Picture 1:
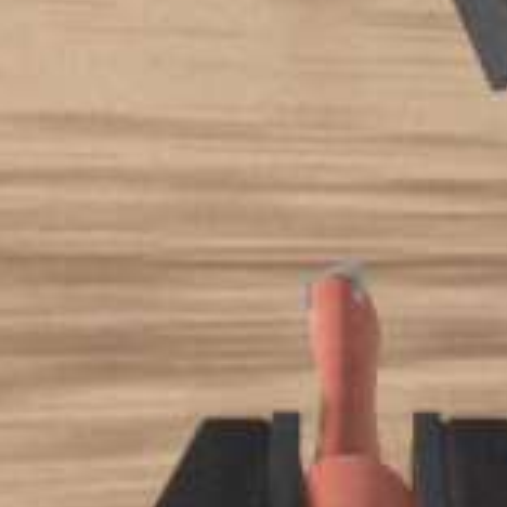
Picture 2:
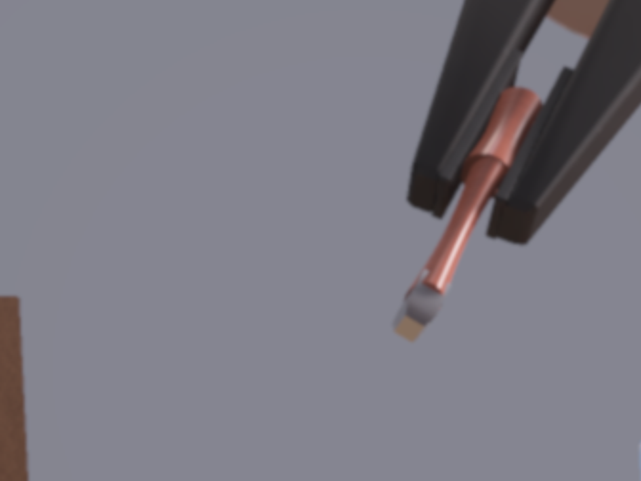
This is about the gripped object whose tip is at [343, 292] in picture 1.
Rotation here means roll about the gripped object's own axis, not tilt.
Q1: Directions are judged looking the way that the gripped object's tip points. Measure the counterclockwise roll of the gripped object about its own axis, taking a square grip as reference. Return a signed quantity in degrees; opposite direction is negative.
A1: 16
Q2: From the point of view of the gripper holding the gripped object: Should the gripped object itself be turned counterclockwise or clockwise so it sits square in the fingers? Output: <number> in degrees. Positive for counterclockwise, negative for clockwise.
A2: -16
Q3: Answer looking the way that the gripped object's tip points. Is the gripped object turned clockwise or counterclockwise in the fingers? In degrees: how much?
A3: 16° counterclockwise
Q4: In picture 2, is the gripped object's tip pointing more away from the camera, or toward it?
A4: toward
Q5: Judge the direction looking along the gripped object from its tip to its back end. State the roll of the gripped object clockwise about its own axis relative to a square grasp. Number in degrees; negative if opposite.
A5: 16
